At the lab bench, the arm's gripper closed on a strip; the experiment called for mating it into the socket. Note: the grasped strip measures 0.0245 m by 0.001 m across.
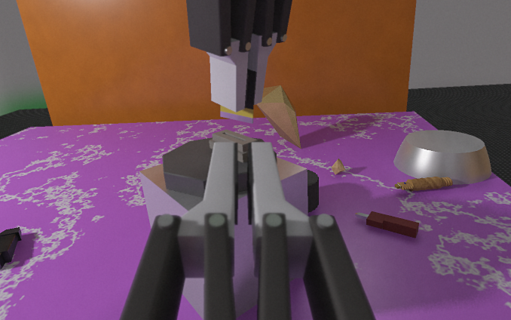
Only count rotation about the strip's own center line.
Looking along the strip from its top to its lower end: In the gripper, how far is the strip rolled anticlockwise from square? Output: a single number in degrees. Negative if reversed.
16
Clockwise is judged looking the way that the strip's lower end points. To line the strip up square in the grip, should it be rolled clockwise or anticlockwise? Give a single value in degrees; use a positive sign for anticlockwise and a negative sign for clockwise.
-16
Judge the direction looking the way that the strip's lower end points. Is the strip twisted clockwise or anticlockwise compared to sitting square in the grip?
anticlockwise
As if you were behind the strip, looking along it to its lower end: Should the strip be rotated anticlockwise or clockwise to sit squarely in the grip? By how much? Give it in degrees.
16 degrees clockwise
